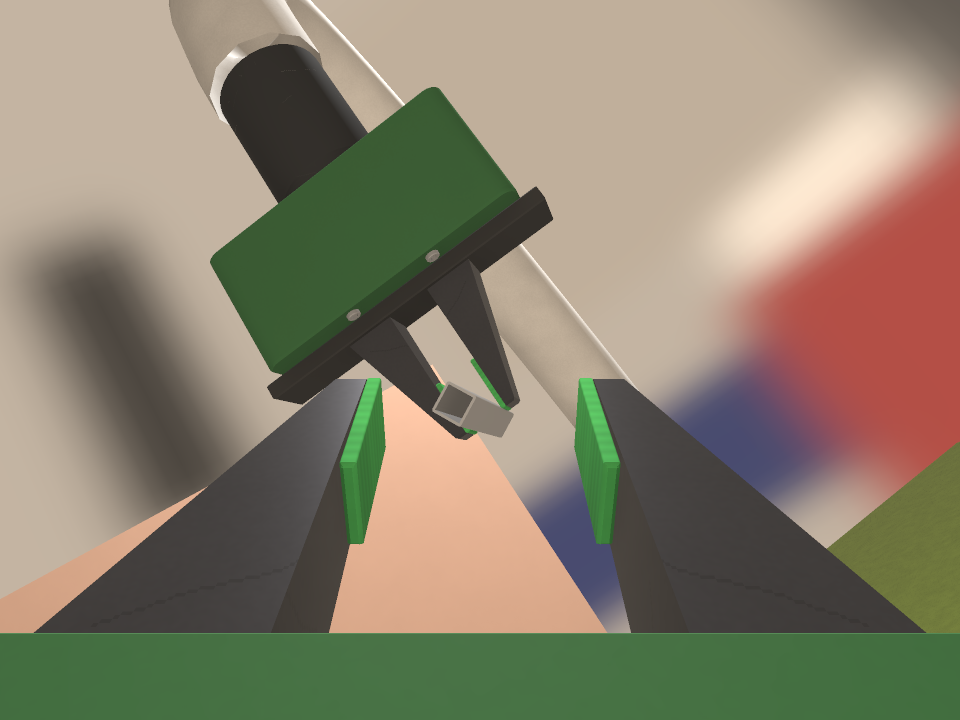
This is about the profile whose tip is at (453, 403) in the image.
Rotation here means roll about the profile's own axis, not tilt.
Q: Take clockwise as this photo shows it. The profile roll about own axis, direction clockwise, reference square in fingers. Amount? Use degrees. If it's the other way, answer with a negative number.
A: -27

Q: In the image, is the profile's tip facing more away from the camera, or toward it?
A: toward

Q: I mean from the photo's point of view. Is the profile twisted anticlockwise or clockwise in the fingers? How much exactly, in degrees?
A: anticlockwise, 27°

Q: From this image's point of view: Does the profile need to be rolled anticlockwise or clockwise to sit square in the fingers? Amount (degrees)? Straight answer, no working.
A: clockwise, 27°
